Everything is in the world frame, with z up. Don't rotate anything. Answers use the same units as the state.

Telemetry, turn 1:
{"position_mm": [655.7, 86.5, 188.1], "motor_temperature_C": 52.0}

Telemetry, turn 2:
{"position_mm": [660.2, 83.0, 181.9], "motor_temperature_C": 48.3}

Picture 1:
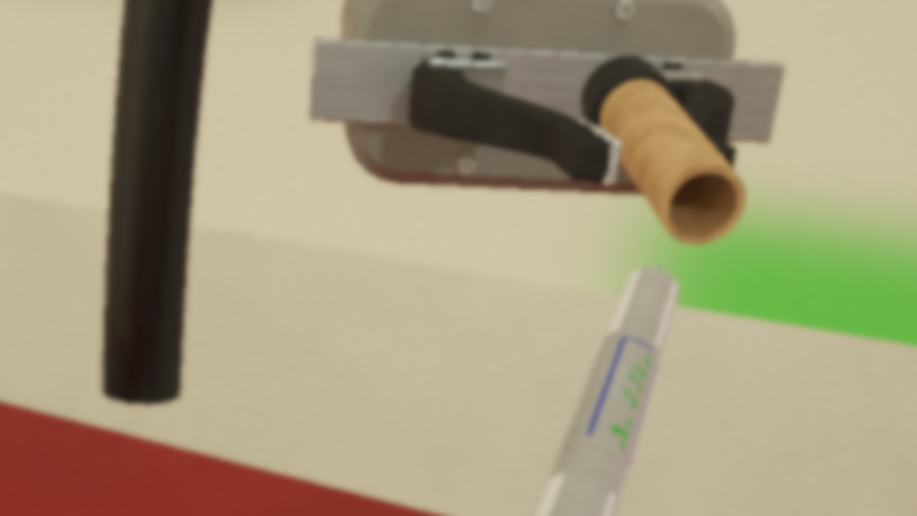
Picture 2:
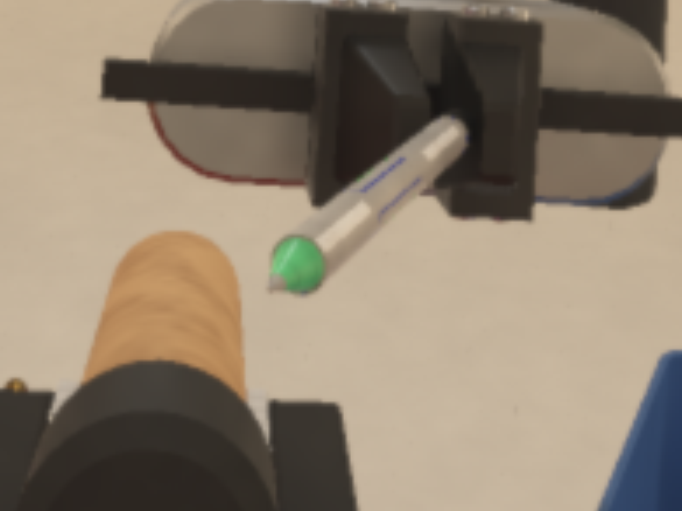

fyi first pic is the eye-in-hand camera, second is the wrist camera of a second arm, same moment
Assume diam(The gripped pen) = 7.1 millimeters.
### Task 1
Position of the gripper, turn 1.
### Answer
[655.7, 86.5, 188.1]
